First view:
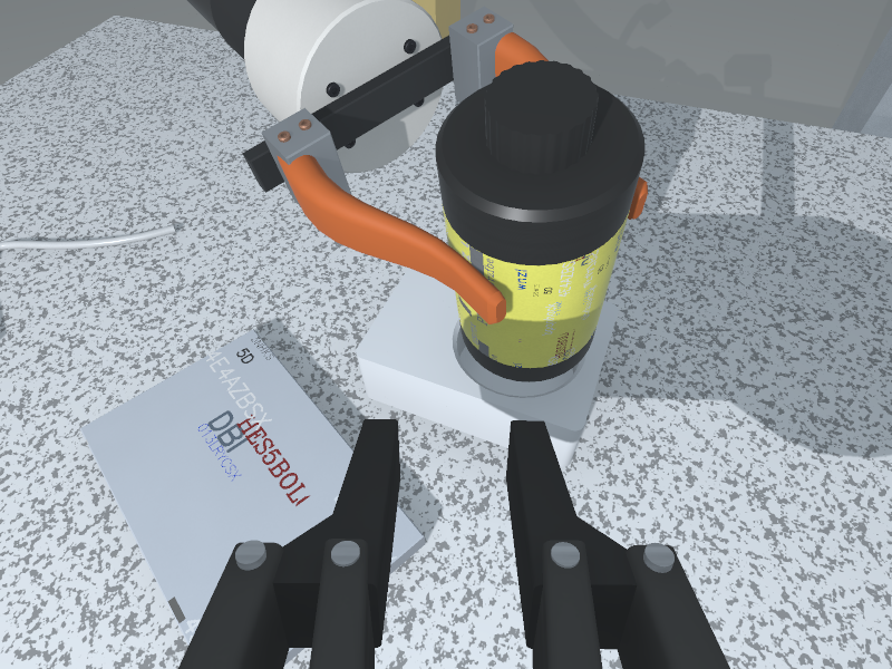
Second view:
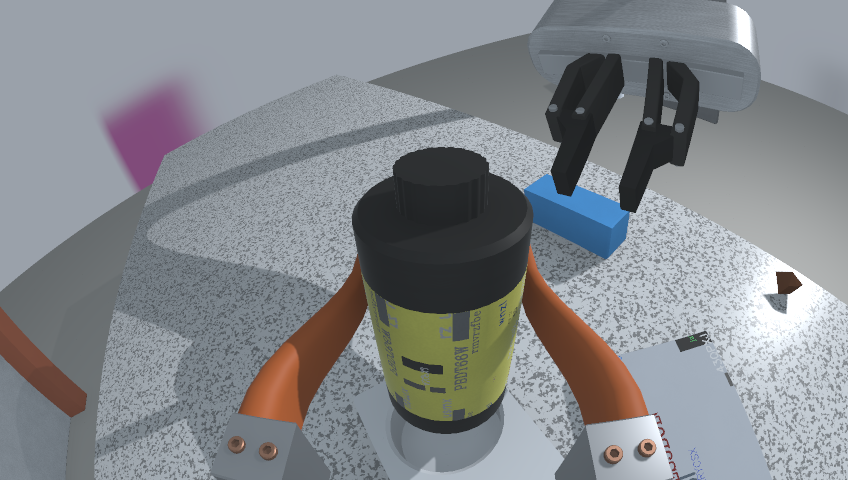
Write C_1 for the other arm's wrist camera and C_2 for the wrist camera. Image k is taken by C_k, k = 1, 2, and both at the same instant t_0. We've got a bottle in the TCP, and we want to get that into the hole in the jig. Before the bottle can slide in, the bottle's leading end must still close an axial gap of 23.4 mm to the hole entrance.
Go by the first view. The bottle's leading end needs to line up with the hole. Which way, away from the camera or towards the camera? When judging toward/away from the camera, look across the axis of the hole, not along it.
Away
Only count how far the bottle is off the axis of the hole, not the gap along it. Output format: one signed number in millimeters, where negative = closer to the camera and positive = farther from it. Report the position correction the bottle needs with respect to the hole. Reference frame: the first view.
9.0
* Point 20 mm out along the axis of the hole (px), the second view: (436, 402)
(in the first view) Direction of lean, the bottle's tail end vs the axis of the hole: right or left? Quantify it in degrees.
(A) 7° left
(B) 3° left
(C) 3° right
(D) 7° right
B
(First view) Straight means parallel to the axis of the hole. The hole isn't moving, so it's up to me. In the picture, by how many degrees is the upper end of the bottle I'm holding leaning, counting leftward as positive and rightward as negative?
3°
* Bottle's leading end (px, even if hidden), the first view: (526, 323)
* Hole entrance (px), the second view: (443, 418)
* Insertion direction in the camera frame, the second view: [0.21, 0.77, 0.60]
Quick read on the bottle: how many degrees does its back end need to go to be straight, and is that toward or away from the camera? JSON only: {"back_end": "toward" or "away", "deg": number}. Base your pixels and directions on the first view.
{"back_end": "away", "deg": 9}
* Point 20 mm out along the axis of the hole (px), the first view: (523, 312)
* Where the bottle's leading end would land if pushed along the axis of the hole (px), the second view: (454, 405)
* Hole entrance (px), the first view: (519, 340)
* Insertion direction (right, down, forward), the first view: [0.01, 0.61, 0.79]
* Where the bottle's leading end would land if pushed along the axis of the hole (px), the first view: (521, 356)
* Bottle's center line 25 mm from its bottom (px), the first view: (528, 289)
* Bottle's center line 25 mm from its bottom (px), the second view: (446, 351)
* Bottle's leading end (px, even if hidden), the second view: (446, 384)
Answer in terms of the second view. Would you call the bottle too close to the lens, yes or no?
No
